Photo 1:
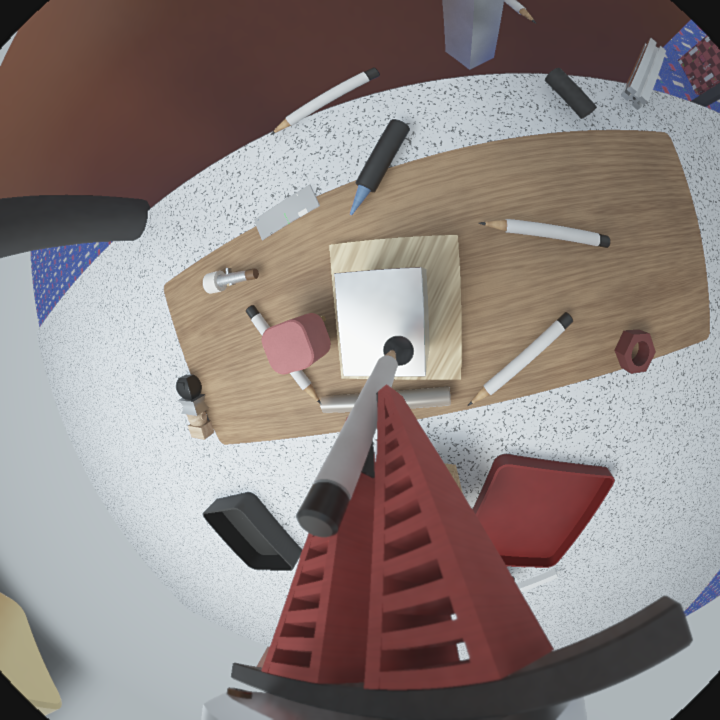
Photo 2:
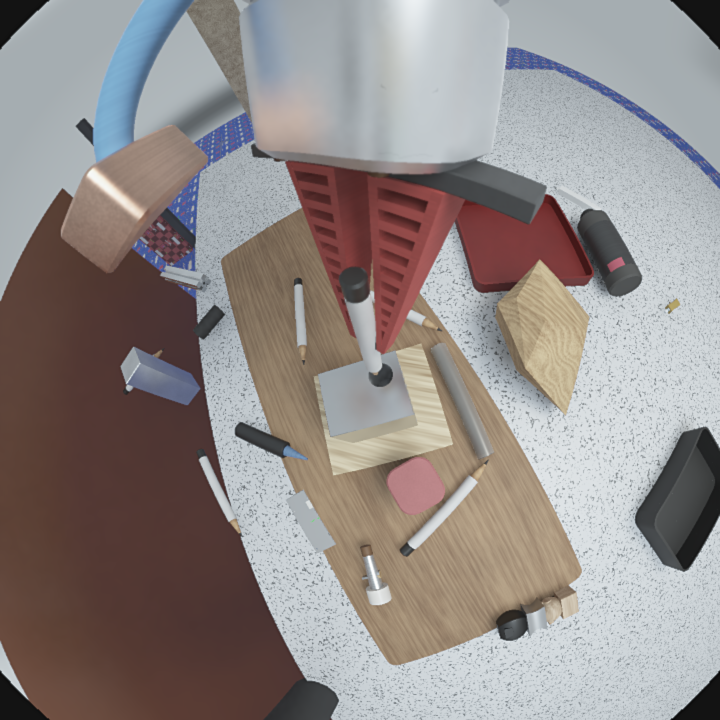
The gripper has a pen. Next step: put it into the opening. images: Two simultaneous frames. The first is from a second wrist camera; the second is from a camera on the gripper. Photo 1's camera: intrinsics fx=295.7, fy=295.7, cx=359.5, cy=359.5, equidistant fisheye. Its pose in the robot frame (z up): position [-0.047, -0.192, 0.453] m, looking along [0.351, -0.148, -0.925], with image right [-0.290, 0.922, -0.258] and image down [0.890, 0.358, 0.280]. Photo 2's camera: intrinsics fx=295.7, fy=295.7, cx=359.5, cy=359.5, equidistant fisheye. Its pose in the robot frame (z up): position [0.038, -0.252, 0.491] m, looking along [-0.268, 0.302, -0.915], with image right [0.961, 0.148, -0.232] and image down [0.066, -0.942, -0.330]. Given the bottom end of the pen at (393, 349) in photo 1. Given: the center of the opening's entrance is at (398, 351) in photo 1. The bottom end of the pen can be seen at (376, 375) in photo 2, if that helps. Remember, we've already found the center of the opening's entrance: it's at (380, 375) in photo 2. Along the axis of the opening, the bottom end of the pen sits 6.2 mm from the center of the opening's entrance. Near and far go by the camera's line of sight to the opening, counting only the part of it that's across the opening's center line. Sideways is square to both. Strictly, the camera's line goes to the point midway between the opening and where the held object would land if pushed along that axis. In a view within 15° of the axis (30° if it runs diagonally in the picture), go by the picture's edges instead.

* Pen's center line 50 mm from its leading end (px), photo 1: (373, 397)
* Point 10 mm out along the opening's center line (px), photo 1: (395, 355)
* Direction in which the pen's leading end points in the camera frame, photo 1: [0.25, -0.39, 0.89]
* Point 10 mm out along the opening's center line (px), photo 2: (378, 370)
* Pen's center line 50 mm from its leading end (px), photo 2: (369, 345)
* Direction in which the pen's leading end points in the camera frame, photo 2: [0.12, 0.36, 0.93]
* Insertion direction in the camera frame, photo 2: [0.23, 0.33, 0.91]
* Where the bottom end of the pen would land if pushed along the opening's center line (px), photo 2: (377, 377)
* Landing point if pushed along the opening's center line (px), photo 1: (395, 346)
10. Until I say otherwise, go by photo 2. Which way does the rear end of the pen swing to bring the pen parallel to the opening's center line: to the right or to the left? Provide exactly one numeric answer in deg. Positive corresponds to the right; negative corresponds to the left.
-6
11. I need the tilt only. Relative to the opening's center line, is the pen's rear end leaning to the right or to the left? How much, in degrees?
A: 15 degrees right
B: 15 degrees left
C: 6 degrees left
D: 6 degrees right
D
